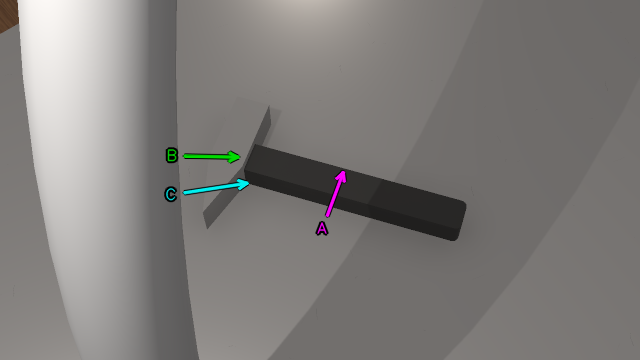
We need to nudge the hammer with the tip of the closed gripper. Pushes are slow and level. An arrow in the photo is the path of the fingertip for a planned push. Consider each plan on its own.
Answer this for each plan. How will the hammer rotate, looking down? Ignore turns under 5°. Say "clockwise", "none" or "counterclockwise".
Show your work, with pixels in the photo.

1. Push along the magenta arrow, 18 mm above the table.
Center of mass: (246, 156)
Path: (327, 215) to (343, 172)
Looking along the push, its line passes 89 mm right of the center of mass.
Pushing on the right turns it counterclockwise.
Answer: counterclockwise

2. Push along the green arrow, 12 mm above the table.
Center of mass: (246, 156)
Path: (185, 156) to (237, 157)
Looking along the push, its line passes 2 mm left of the center of mass.
That leaves almost no lever to turn it.
Answer: none
